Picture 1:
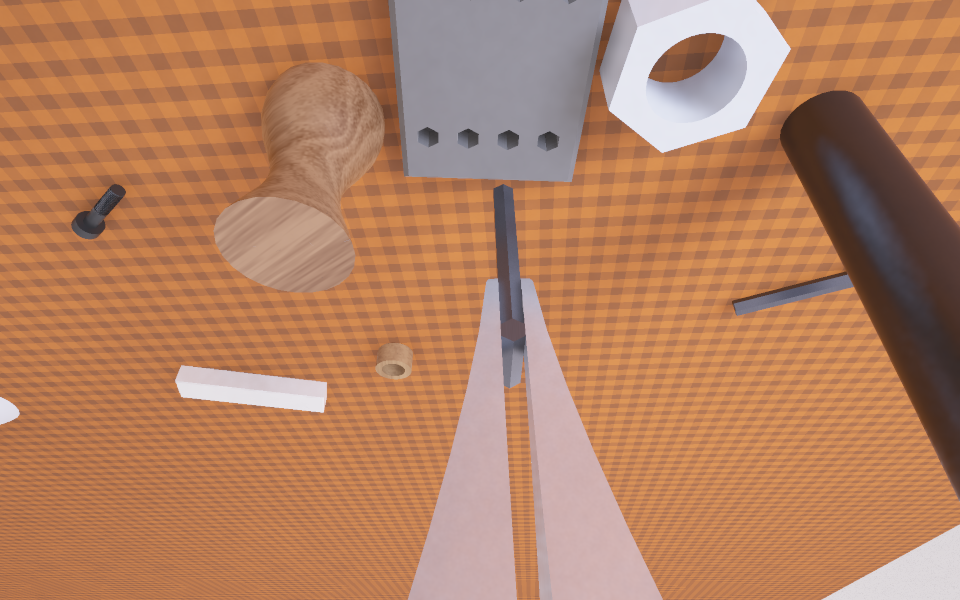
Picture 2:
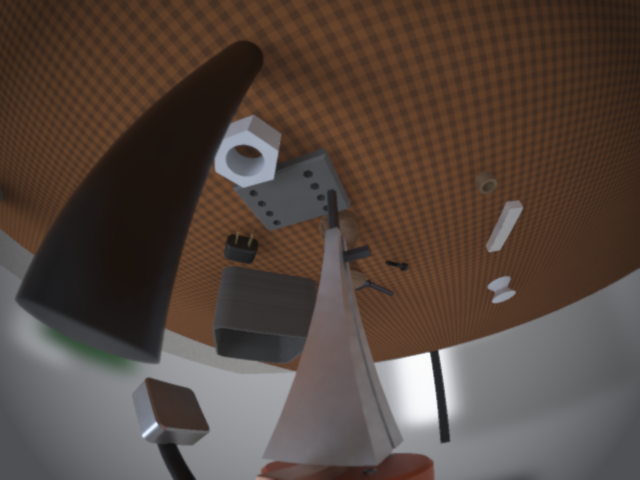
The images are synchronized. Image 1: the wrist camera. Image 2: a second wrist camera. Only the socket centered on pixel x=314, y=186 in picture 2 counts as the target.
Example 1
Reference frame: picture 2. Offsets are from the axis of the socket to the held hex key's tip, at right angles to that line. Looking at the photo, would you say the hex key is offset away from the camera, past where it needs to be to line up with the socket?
No

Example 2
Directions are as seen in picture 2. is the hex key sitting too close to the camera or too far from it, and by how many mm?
too close to the camera, 3 mm

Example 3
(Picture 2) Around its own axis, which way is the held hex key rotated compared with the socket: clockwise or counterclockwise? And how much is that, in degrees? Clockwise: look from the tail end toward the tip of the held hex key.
2 degrees counterclockwise

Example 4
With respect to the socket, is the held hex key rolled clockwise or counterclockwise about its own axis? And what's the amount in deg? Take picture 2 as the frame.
2 degrees counterclockwise

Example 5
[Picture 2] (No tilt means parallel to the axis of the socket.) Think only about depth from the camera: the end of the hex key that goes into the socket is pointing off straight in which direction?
Away from the camera

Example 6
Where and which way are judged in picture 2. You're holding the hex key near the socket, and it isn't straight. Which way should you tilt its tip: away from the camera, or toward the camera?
toward

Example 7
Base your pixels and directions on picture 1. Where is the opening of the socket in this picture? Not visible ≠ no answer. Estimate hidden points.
[508, 140]

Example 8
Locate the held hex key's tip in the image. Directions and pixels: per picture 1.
[502, 191]

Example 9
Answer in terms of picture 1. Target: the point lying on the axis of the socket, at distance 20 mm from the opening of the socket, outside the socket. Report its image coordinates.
[509, 183]

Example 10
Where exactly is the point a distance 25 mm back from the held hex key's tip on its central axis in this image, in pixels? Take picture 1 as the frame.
[506, 251]

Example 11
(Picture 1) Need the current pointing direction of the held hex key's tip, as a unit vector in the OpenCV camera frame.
[-0.02, -0.78, 0.62]

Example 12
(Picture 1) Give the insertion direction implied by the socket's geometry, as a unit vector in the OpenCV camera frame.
[0.01, -0.78, 0.63]

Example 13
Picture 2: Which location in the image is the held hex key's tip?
[331, 192]

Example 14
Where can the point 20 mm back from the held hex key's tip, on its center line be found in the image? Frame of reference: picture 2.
[332, 213]

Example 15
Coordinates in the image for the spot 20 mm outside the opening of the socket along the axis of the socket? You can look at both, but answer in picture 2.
[315, 206]

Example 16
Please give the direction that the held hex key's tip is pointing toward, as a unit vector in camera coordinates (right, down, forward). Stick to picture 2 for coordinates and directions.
[-0.02, -0.78, 0.62]

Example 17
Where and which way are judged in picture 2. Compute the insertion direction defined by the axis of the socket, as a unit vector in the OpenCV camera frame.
[-0.02, -0.80, 0.60]

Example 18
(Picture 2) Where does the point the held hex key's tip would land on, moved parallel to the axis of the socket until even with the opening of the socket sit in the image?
[330, 182]

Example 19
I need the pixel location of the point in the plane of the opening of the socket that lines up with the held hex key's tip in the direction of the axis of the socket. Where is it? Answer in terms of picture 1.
[502, 171]

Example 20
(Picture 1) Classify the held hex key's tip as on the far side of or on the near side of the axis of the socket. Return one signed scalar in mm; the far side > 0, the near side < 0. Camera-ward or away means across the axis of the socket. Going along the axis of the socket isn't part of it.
+12
